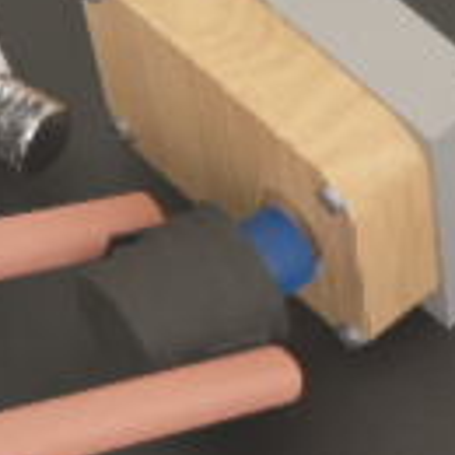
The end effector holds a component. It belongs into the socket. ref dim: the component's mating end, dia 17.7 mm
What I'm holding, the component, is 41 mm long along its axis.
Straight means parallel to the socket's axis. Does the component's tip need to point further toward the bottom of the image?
No
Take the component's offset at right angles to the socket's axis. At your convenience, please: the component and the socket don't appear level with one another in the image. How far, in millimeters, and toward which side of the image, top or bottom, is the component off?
Toward the bottom, 3.0 mm
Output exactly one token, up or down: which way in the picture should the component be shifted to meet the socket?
up
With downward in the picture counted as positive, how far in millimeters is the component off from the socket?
+3.0 mm
